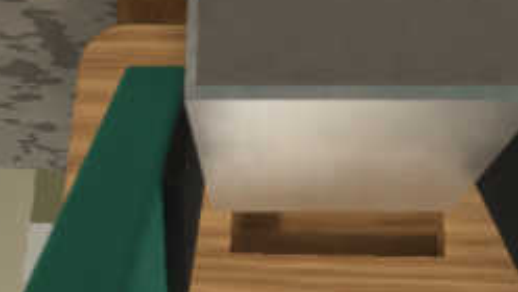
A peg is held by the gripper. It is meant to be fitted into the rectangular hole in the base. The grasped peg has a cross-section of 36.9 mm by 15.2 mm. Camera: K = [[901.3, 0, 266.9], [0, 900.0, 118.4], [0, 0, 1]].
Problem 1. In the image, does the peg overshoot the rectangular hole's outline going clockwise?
No.
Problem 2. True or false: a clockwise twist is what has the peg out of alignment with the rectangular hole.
False
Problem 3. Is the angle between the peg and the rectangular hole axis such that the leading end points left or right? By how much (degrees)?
5.5° left
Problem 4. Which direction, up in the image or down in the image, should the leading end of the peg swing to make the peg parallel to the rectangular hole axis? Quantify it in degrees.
0.3° down
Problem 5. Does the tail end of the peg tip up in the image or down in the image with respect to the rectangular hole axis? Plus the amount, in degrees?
0.3° down
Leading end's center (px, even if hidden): (329, 167)
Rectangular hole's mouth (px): (336, 207)
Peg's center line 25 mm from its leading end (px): (342, 115)
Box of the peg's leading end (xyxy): [220, 129, 440, 206]
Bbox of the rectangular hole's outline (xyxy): [229, 161, 445, 257]
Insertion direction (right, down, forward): [0.10, 0.33, 0.94]
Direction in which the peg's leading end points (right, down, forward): [0.00, 0.33, 0.95]
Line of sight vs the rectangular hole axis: 13.7°
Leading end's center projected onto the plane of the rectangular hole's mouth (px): (334, 207)
